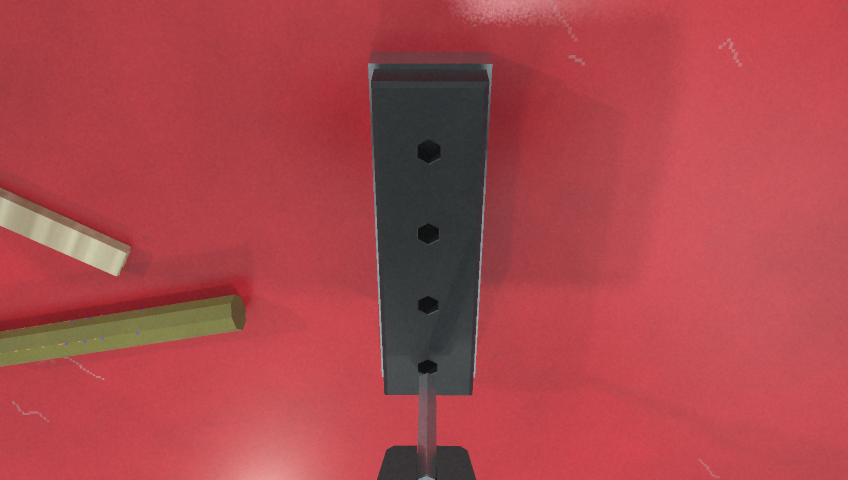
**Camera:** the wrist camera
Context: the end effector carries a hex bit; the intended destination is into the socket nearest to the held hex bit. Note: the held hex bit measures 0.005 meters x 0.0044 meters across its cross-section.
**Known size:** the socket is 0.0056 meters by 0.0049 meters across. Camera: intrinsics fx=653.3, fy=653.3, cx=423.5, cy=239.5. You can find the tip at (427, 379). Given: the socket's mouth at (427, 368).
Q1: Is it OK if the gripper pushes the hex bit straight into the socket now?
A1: Yes. It's lined up and straight, so guide it straight in.
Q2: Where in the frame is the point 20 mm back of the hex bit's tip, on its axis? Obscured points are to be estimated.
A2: (427, 439)
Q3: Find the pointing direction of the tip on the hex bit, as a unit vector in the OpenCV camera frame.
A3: [0.01, -0.53, 0.85]
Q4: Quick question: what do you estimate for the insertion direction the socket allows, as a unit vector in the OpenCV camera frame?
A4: [0.01, -0.52, 0.85]
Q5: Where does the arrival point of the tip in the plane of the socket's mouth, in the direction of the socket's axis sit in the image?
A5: (427, 368)
